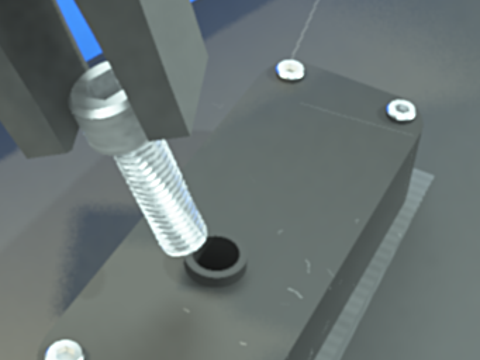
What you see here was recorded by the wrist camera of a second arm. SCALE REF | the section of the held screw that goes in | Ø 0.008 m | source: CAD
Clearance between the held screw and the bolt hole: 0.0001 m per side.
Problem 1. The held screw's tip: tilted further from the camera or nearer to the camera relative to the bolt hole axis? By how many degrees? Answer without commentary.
nearer, 2°
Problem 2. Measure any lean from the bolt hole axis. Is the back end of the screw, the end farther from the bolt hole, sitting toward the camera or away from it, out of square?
Away from it
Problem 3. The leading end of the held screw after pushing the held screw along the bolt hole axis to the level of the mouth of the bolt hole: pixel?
(184, 272)
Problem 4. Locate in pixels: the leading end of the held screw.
(184, 239)
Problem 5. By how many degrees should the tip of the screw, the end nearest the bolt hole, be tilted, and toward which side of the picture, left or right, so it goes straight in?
19° to the left
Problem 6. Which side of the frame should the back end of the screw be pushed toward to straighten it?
Right
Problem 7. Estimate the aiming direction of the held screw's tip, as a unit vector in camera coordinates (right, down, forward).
[0.24, 0.65, 0.72]
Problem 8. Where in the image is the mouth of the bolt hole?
(216, 253)
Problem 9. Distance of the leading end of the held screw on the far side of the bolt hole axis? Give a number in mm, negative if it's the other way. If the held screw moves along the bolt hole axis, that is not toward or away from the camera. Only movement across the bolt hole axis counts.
-4
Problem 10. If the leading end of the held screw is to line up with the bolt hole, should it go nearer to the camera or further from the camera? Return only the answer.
further
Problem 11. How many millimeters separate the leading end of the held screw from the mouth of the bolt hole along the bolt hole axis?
8 mm
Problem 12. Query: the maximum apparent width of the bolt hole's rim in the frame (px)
48 px
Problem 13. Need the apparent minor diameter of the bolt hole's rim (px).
36 px
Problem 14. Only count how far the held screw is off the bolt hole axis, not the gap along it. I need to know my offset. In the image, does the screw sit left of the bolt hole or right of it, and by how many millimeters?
Left of it, 5 mm
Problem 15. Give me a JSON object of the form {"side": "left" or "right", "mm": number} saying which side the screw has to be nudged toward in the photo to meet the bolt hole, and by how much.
{"side": "right", "mm": 5}
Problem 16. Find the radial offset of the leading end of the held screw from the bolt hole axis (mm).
7 mm
